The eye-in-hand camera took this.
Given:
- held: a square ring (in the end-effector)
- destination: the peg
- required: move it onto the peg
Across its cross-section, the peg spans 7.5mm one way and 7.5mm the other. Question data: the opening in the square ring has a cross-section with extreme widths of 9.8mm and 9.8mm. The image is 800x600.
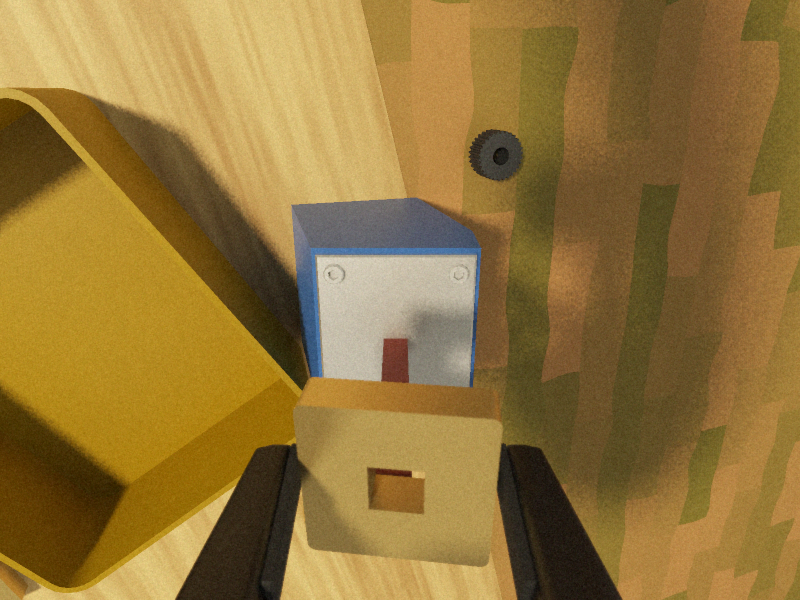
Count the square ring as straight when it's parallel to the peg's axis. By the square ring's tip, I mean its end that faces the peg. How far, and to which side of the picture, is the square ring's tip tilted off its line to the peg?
7° to the right
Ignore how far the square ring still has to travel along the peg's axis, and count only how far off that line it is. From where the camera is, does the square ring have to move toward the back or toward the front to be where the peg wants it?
back
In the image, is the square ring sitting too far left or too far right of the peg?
Right
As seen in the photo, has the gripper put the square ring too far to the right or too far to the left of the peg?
It has put it too far to the right.
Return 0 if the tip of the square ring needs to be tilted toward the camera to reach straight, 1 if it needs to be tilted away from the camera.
1
